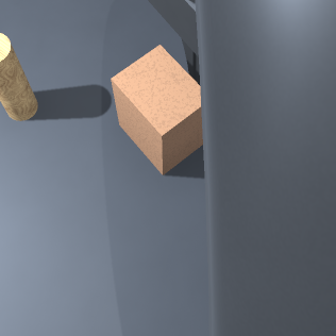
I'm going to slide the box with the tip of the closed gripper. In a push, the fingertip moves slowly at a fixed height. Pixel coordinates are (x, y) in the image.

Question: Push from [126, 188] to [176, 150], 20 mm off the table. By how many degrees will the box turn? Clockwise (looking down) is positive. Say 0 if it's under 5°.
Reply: -28

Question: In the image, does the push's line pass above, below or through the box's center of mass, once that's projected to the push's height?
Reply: Below it

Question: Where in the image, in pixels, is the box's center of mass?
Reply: [161, 112]
